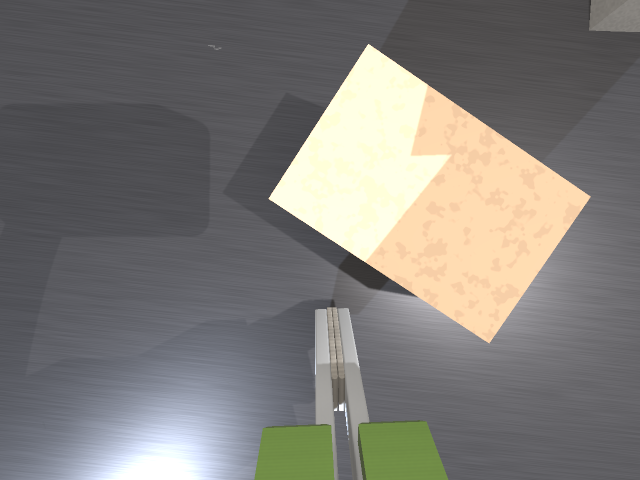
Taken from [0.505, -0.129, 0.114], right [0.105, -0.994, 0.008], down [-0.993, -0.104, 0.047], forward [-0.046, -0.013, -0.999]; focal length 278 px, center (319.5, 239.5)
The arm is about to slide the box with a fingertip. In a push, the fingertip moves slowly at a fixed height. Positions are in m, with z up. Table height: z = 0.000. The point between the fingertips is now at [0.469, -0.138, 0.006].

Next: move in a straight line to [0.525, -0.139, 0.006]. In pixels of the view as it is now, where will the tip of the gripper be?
[349, 178]

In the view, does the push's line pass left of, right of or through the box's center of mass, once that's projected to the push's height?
Left of it

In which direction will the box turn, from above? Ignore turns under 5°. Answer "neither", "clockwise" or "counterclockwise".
clockwise

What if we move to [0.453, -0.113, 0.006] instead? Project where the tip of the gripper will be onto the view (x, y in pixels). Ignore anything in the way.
[263, 355]
